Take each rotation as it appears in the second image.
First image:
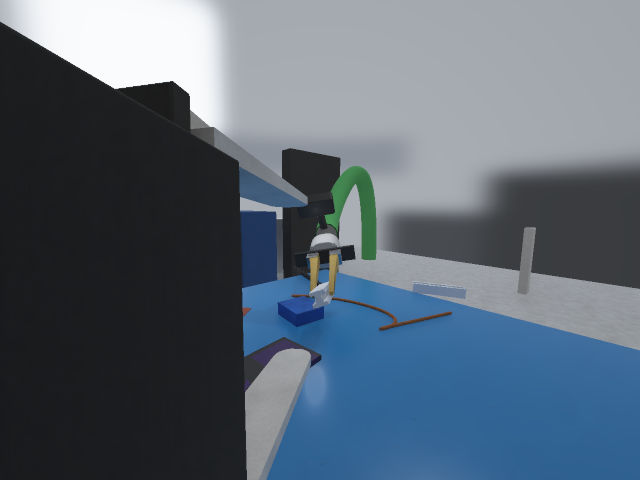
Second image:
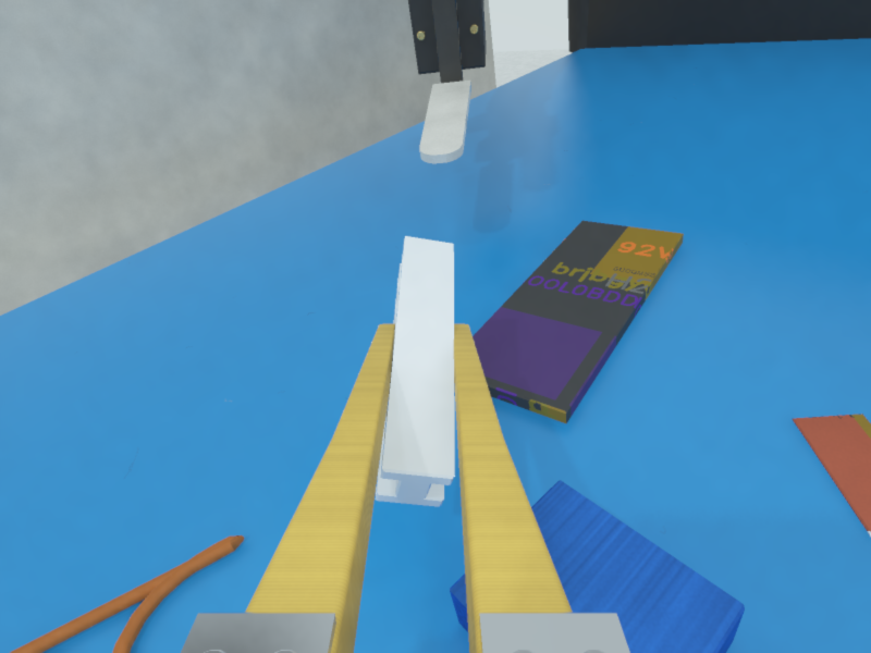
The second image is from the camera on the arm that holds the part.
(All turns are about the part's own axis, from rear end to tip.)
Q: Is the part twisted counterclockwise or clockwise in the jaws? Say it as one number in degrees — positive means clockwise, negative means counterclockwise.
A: 10
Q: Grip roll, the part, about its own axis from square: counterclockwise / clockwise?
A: Clockwise
